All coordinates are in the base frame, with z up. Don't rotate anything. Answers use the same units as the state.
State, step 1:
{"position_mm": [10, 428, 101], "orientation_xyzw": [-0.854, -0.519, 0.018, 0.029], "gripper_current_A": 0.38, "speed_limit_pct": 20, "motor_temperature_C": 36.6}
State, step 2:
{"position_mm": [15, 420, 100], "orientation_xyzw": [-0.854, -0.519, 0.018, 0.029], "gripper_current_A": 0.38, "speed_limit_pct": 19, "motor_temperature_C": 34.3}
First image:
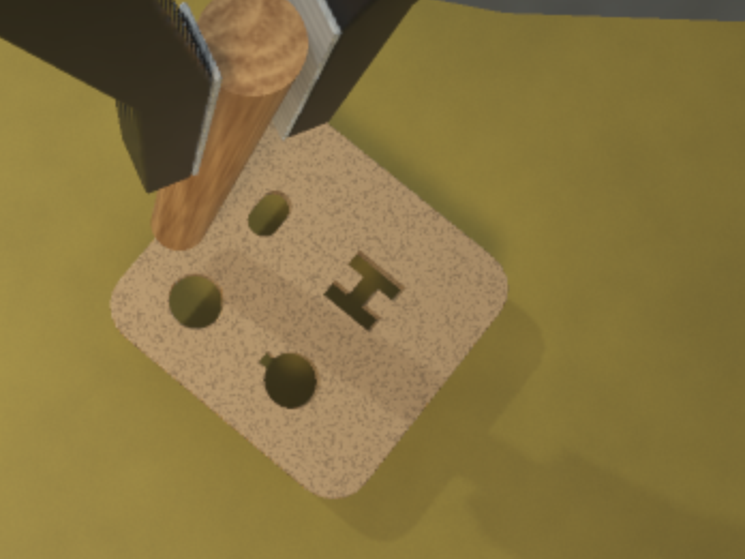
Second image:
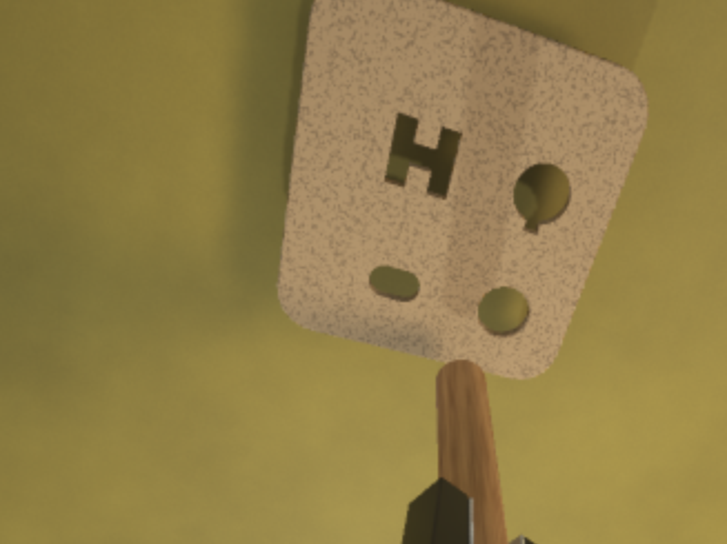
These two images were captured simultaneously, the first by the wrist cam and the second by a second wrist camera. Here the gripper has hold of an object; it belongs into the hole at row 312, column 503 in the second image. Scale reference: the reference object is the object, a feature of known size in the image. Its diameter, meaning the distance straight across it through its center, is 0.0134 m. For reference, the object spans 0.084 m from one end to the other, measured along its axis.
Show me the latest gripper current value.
0.38 A

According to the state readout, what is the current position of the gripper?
[15, 420, 100]
